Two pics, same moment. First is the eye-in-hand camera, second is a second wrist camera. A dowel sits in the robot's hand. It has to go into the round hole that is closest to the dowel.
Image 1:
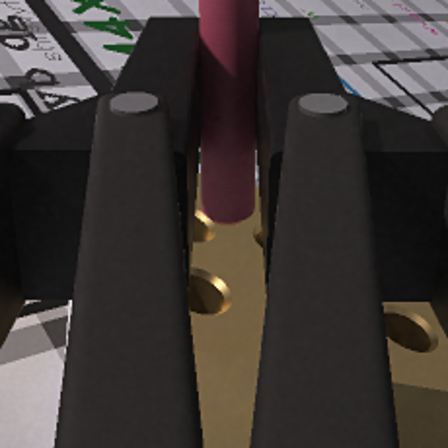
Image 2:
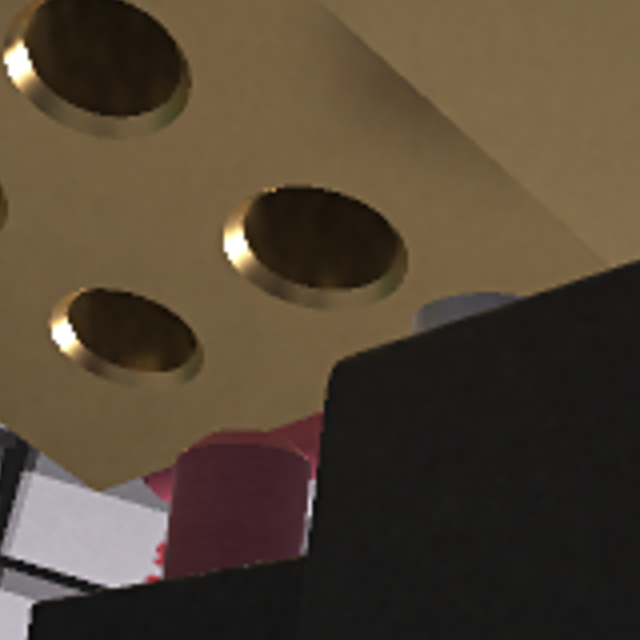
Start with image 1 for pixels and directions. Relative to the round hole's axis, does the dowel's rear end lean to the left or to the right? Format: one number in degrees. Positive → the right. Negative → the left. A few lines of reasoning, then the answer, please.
Tip at [227, 215]
30 mm back along its center line: [228, 14]
If it were straight, that would be at [303, 26]
The difference has a component of 73.0 px to the left
At about 7.78 px/mm, that's 73.0 / 7.78 = 9.4 mm
Its rear end leans asin(9.4 / 30) = 18° that way, so its tip points to the right
=> -18
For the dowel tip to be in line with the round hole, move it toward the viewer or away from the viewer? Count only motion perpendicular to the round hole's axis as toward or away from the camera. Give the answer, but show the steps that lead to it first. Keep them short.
Image 1: tip at [227, 215], round hole at [197, 289]
Image 2: tip at [245, 444], round hole at [313, 250]
Let g be the gap along the axis, d the offset away from image 1's camera, and s the offset to the right in image 1
s ≈ 0.1 mm
In image 1 it looks 11.2 mm out along the axis: 0.82 g + 0.57 d = 11.2
In image 2 it looks 0.6 mm across the axis (right is positive): -0.79 d - 0.61 s = 0.6
Solving: g = 14.2 mm, d = -0.8 mm
=> away
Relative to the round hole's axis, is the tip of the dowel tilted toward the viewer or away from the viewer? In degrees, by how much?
4° away
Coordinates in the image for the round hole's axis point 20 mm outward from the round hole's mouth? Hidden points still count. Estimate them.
[241, 179]
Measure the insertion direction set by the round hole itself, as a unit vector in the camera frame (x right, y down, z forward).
[-0.32, 0.86, 0.39]
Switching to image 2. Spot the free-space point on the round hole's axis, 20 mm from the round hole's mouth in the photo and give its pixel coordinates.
[200, 529]
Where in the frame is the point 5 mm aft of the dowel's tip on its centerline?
[235, 527]
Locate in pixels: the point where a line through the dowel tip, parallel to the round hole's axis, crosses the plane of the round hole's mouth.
[325, 247]
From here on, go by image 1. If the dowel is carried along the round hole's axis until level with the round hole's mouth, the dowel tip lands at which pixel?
[197, 292]
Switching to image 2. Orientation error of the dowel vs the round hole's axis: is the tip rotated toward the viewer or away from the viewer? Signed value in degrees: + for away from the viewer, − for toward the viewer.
-12
